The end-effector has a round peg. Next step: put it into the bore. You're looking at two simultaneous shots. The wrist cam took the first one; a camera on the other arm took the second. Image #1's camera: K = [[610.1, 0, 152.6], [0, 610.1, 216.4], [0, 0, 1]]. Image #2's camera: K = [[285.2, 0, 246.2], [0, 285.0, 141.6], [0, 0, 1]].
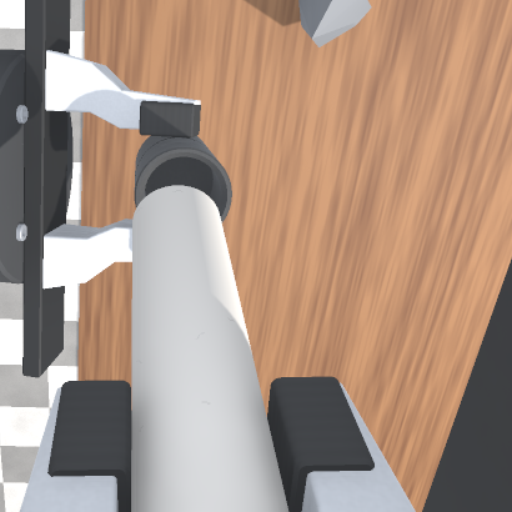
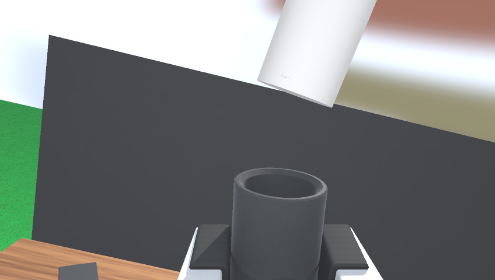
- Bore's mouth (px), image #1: (183, 196)
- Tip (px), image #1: (176, 224)
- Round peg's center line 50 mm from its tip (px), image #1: (196, 400)
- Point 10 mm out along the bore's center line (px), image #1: (186, 205)
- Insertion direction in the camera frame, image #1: [-0.02, -0.25, 0.97]
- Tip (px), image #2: (293, 93)
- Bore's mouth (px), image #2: (280, 181)
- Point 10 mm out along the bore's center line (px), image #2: (282, 145)
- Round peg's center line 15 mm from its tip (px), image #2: (317, 33)
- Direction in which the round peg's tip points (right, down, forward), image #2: [-0.34, 0.92, 0.18]
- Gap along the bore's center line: 23.9 mm
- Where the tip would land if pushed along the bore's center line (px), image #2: (286, 185)
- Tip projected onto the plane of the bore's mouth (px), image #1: (170, 200)

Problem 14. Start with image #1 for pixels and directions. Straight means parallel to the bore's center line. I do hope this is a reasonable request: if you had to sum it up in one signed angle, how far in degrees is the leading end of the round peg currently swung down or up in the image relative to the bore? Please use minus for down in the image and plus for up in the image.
+17°

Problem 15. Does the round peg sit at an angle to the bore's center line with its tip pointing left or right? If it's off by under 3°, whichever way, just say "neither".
neither

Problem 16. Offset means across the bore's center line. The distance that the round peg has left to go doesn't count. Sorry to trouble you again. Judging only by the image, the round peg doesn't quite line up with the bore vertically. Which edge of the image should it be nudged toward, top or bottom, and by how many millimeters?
Top, 1.1 mm

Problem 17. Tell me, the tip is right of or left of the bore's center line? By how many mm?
Left, 3.2 mm

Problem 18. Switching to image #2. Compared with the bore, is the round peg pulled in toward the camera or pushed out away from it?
Pulled in

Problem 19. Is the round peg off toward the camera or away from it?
toward

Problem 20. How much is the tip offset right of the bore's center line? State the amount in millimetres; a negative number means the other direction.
1.7
